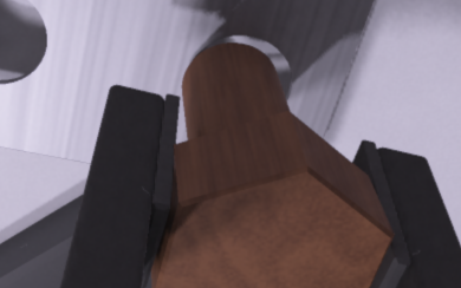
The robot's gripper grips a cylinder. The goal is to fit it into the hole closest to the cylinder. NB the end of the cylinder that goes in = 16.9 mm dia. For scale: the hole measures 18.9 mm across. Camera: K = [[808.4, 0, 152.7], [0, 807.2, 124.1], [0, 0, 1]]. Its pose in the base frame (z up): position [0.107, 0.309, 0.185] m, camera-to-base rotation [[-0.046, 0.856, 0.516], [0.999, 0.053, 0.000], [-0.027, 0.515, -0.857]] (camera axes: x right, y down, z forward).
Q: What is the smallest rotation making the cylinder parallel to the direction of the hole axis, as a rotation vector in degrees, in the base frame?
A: [3, 0, 0]
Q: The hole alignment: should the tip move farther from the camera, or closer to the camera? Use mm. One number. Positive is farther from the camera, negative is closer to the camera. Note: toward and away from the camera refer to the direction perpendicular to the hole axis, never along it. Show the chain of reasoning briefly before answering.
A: Tip at (229, 86), hole at (238, 84)
Gap along the axis ≈ 1.6 mm
Pushed straight in, it lands at (229, 82)
Its miss has a component of 3.6 px closer to the camera
Scale that way ≈ 5.01 px/mm
Offset = 3.6 / 5.01 = 0.7 mm
Final answer: +0.7
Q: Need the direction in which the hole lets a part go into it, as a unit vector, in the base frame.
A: [0.00, 0.00, -1.00]
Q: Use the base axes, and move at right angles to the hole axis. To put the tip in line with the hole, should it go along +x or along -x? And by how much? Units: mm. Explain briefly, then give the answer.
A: Move right ≈ 1.4 mm, along [-0.20, 0.98, 0.00]
Move farther from the camera ≈ 0.7 mm, along [0.98, 0.20, 0.00]
x: 1.4 × -0.2 + 0.7 × 0.98 = 0.4 mm
Final answer: +x, 0.4 mm
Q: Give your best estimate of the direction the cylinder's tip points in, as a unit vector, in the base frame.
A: [0.01, -0.05, -1.00]
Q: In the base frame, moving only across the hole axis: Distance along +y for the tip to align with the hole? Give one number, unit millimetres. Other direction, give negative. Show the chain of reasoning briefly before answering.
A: Move right ≈ 1.4 mm, along [-0.20, 0.98, 0.00]
Move farther from the camera ≈ 0.7 mm, along [0.98, 0.20, 0.00]
y: 1.4 × 0.98 + 0.7 × 0.2 = 1.5 mm
Final answer: +1.5
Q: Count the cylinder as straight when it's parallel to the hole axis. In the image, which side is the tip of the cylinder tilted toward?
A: Left
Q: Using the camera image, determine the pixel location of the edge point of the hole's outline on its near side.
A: (232, 36)
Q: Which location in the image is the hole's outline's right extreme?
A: (291, 77)
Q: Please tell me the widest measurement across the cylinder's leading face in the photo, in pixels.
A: 97 px
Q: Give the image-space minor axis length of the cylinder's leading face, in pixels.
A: 84 px
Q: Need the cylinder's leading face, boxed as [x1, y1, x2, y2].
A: [181, 42, 277, 127]
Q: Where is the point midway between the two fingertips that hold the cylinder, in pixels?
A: (258, 153)
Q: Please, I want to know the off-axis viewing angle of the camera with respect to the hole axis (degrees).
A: 28°
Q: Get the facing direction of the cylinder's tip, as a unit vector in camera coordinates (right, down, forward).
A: [-0.02, -0.51, 0.86]
